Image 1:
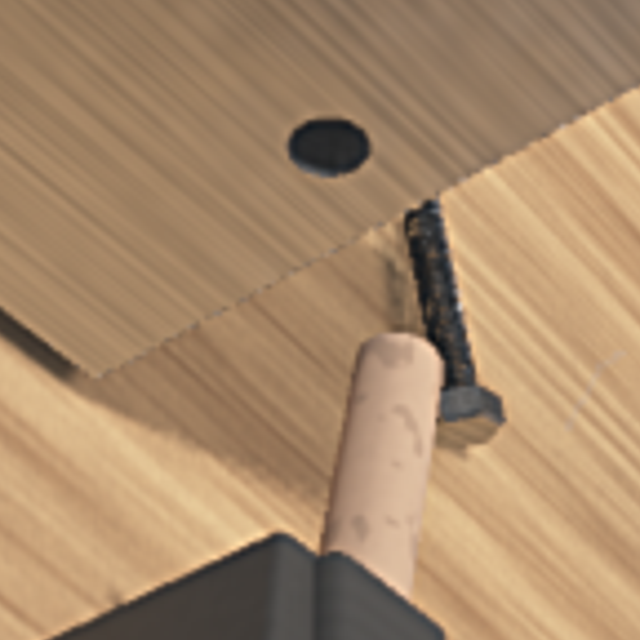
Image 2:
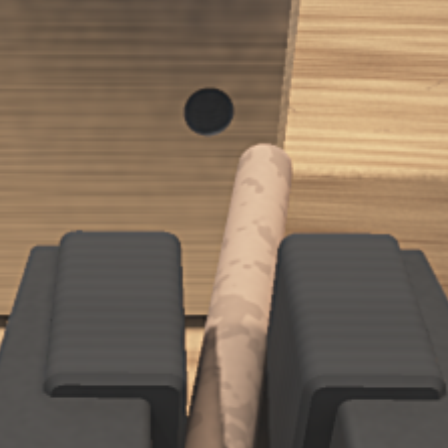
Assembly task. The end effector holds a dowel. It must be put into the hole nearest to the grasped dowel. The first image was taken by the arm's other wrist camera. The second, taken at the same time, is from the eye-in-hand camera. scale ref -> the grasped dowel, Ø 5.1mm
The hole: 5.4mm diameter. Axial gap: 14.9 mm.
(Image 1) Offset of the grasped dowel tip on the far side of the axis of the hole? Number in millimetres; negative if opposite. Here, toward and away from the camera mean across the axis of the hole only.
2.5
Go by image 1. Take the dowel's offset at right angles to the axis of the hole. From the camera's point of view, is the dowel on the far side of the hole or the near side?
The far side
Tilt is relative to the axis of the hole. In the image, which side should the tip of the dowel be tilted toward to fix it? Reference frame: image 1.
Left
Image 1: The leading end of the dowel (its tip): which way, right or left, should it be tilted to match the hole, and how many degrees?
Left, 8°
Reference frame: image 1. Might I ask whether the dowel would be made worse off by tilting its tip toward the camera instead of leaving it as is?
No
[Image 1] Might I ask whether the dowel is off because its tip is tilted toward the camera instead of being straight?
No
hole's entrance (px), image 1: [328, 147]
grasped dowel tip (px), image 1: [398, 365]
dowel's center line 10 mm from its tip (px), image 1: [375, 502]
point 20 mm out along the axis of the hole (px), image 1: [326, 411]
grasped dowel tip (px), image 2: [265, 169]
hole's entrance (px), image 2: [208, 112]
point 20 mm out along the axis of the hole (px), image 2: [219, 214]
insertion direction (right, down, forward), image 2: [-0.01, -0.72, 0.69]
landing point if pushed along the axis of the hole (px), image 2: [252, 96]
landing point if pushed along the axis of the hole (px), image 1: [394, 175]
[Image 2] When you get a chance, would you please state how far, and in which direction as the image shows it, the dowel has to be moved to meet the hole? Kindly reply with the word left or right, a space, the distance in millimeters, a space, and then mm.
left 4.8 mm
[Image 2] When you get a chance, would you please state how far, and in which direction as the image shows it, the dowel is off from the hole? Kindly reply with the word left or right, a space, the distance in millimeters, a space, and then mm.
right 4.8 mm
